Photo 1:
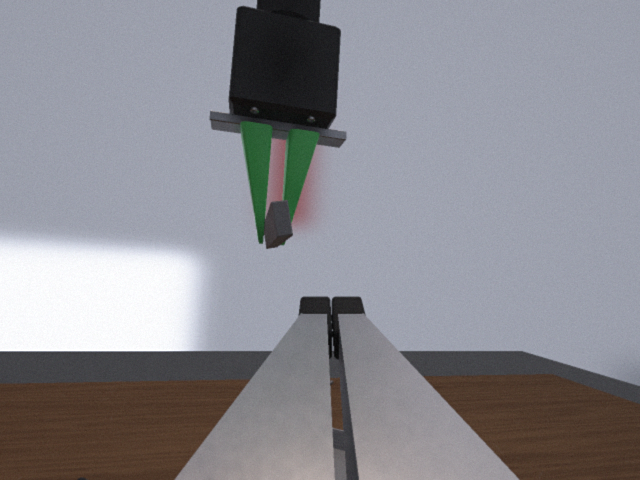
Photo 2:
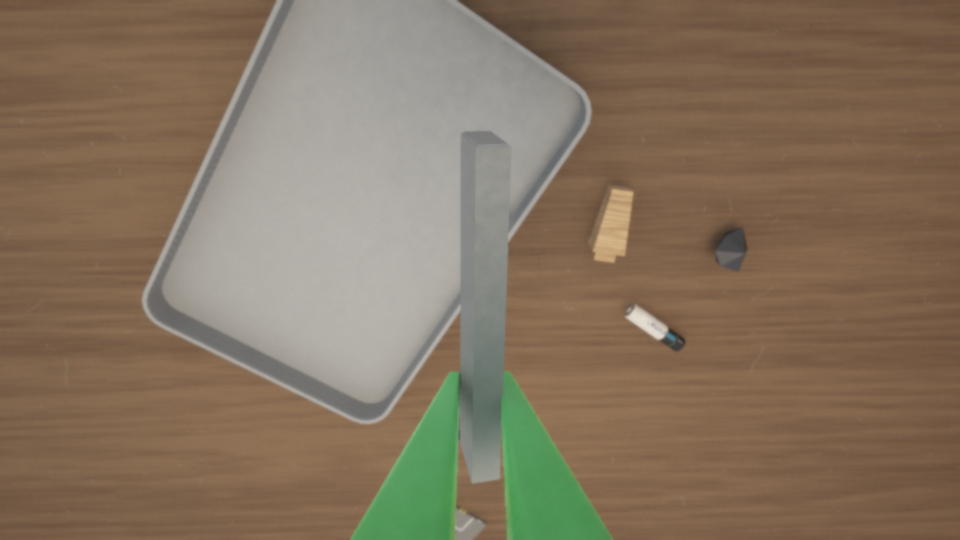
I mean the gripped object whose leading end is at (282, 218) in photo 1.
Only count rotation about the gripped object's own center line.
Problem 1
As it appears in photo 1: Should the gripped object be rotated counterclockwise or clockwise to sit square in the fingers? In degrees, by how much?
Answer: Clockwise, 13°

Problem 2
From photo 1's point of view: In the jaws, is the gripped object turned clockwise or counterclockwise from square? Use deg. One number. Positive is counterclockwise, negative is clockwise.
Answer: 13

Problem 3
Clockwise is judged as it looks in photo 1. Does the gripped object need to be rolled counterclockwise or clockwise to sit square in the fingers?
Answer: Clockwise

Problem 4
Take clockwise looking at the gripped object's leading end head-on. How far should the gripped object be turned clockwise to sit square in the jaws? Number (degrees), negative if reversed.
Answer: 13
